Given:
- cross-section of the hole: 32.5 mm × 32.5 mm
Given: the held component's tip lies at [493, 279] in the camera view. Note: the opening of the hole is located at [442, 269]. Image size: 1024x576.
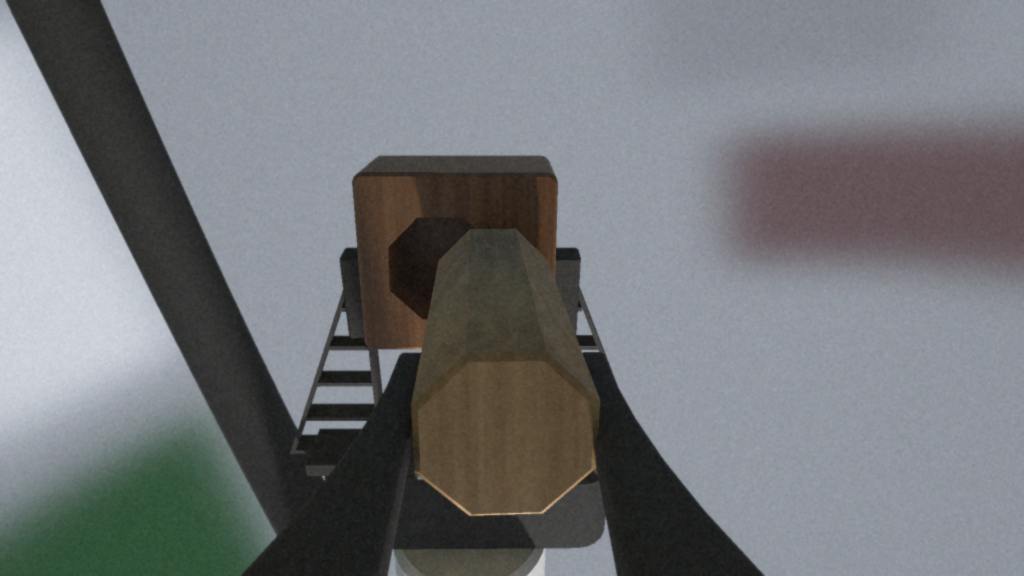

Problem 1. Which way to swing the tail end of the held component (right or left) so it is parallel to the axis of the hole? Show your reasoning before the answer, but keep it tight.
Leading end at [493, 279]
50 mm back along its center line: [498, 347]
If it were straight, that would be at [490, 351]
The difference has a component of 7.6 px right
At about 4.38 px/mm, that's 7.6 / 4.38 = 1.7 mm
Its tail end leans asin(1.7 / 50) = 2° that way, so its leading end points left
Final answer: left
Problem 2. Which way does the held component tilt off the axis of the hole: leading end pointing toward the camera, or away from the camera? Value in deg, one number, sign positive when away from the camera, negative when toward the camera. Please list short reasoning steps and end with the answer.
If it were straight, the held component would be seen about 19° from end-on
It's seen about 18° from end-on
Its tail end leans 19 - 18 = 1° toward the camera, so its leading end points away from the camera
Final answer: +1
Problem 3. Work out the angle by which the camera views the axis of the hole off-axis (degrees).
19°
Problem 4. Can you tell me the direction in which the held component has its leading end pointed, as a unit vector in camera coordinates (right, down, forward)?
[-0.05, -0.32, 0.95]
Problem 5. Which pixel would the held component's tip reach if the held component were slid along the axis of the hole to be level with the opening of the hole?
[493, 277]
